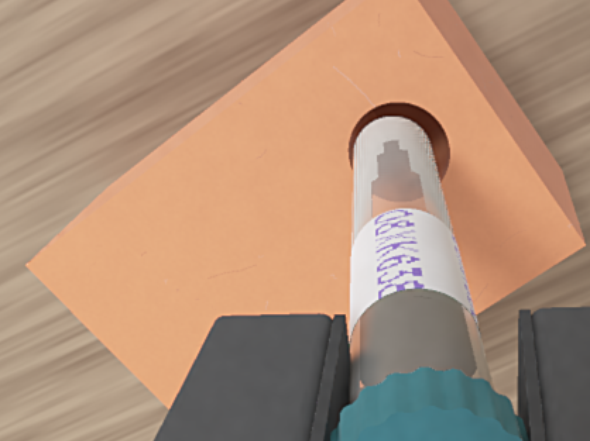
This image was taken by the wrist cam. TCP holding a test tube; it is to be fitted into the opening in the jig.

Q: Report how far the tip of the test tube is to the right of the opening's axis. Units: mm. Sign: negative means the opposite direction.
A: -0.9
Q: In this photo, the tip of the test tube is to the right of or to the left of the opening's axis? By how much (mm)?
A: left, 0.9 mm
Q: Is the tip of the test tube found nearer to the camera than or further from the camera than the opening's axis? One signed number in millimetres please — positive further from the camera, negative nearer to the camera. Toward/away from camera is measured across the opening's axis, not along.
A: -0.1
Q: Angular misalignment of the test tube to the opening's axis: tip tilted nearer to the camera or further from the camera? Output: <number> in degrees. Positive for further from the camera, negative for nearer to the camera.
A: 2
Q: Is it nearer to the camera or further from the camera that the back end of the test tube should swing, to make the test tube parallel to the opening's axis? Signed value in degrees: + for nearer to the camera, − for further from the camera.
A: -2
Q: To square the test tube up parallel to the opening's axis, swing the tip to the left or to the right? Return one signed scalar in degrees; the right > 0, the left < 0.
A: 5
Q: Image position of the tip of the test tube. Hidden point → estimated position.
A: [392, 154]
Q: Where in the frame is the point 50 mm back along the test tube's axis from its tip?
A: [409, 296]
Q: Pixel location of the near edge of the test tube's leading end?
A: [400, 119]
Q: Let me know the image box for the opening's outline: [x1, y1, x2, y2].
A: [348, 101, 450, 202]
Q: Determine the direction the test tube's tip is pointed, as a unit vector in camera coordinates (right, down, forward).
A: [-0.09, -0.47, 0.88]
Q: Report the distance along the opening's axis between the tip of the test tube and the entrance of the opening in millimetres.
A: 1.6 mm
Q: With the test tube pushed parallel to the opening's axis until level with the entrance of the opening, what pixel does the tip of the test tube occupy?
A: [393, 151]
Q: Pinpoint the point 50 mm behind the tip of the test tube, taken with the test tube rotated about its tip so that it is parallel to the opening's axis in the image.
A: [359, 302]
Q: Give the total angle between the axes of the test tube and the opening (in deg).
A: 6°
